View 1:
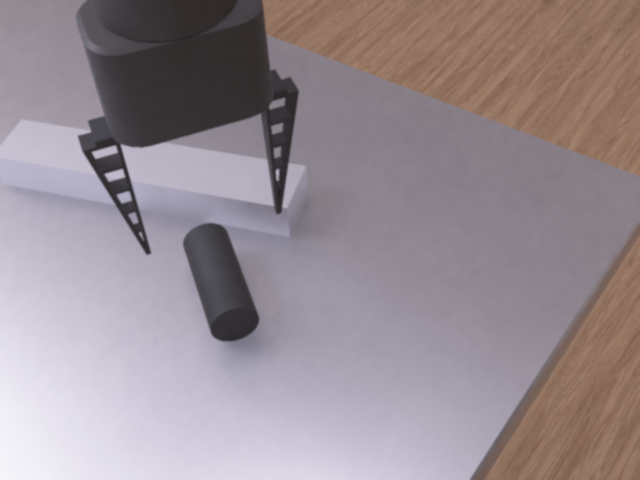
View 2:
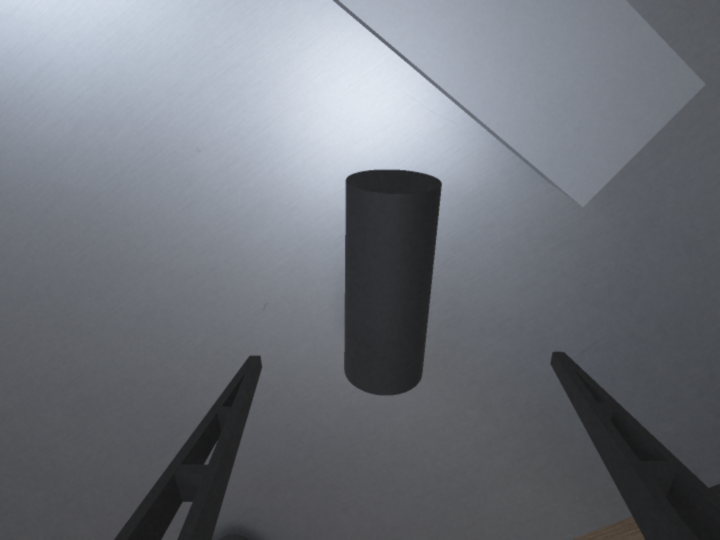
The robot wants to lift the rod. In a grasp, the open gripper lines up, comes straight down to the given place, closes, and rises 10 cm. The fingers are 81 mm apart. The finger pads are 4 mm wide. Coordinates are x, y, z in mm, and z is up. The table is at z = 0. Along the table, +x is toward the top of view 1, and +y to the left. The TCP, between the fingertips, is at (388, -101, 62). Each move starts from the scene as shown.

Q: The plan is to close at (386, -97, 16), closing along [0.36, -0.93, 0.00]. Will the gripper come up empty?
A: No.

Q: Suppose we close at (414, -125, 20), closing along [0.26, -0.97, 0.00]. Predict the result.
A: A finger hits the rod on the way in.

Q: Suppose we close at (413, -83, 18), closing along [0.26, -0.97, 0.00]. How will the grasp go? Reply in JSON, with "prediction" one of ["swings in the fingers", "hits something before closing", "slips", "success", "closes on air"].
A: {"prediction": "success"}
